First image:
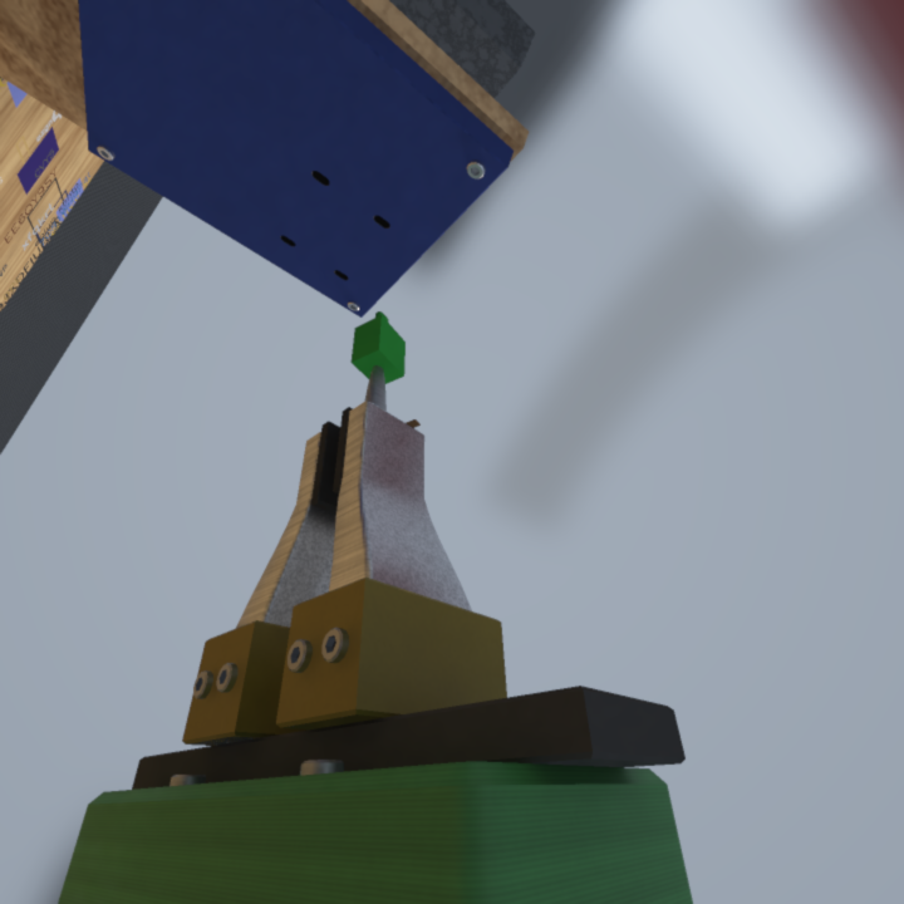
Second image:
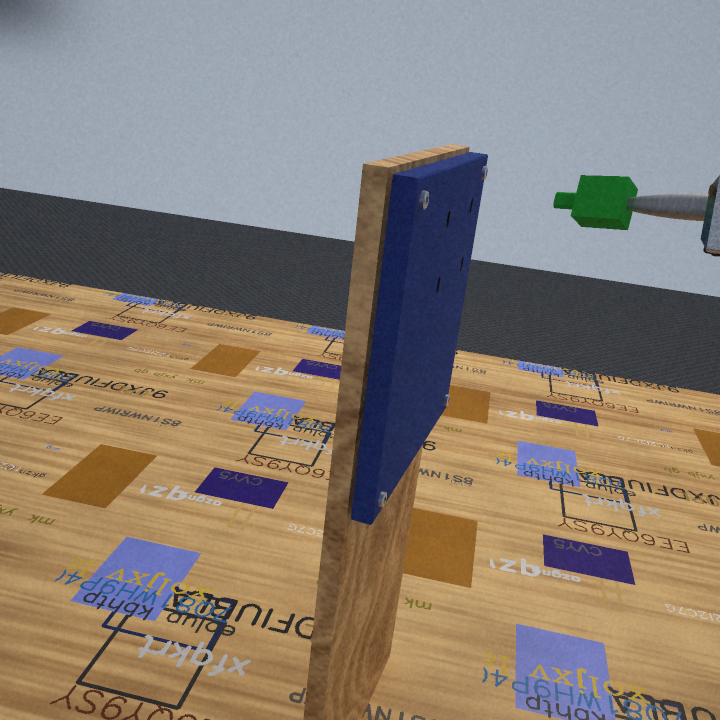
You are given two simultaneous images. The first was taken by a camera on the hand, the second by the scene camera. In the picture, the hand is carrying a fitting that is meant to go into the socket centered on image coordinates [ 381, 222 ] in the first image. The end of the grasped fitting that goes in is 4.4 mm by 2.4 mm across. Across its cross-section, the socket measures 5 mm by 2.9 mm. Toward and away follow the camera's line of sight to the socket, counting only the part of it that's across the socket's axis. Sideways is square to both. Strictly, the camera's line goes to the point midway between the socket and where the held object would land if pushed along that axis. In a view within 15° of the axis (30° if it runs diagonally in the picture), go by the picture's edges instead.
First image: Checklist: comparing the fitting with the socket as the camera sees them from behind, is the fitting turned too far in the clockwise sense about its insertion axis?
Yes
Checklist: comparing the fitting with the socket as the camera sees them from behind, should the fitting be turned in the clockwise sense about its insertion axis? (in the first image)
No
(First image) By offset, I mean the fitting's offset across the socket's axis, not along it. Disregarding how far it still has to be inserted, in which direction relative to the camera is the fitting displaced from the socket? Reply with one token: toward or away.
away
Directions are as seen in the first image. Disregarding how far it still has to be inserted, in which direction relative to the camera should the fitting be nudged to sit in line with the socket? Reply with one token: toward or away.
toward
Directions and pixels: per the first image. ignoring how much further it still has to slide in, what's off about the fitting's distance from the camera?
it's too far
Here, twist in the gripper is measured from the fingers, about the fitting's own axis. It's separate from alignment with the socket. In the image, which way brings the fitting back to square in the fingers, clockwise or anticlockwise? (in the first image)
anticlockwise
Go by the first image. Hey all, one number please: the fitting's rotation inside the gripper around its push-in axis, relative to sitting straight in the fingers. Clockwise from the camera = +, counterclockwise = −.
12°
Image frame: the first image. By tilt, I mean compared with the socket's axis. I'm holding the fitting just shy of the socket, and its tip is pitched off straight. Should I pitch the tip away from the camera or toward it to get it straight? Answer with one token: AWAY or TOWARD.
TOWARD
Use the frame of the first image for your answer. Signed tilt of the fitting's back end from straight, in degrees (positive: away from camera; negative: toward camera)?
-17°
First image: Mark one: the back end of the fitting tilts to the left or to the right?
right
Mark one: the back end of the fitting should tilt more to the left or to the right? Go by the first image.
left
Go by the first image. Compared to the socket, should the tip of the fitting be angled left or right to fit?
Right.
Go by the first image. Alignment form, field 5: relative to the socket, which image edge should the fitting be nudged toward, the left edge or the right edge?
Left edge
